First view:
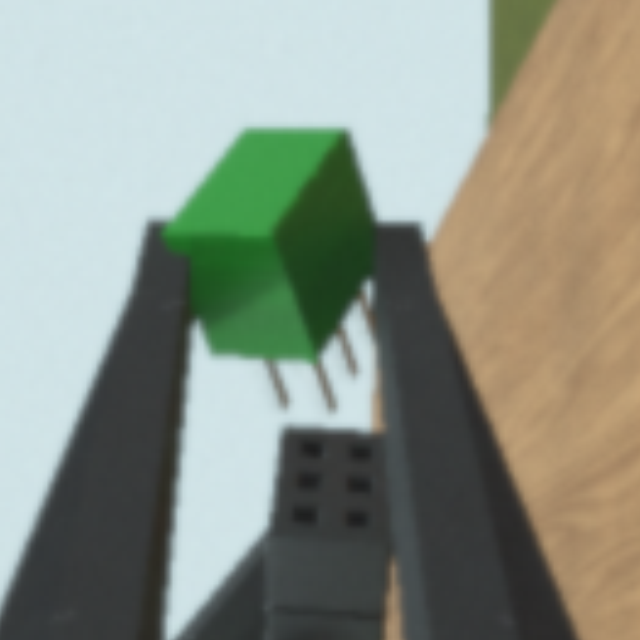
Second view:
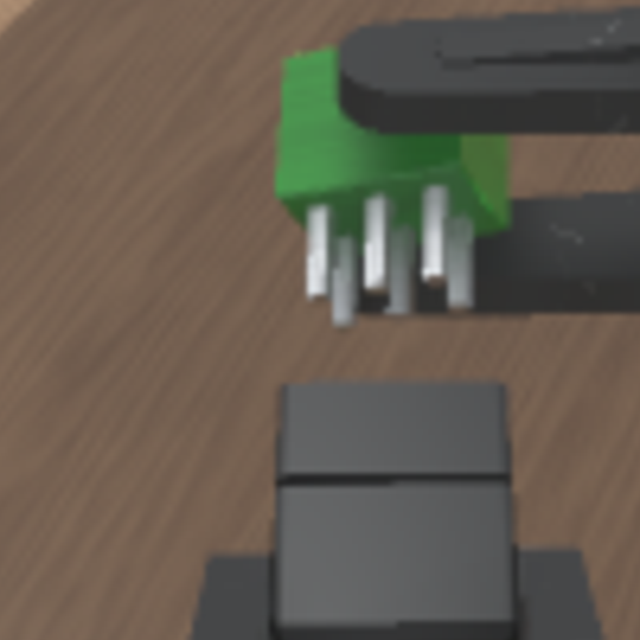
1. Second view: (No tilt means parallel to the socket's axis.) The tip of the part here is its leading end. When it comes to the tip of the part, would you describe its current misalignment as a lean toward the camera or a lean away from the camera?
Away

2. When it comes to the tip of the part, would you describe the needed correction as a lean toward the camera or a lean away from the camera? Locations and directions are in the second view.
Toward

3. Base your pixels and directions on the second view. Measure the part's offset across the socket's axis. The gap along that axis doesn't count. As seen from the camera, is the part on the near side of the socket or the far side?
near

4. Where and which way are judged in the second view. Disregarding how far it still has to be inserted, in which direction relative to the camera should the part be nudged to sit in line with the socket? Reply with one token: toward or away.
away
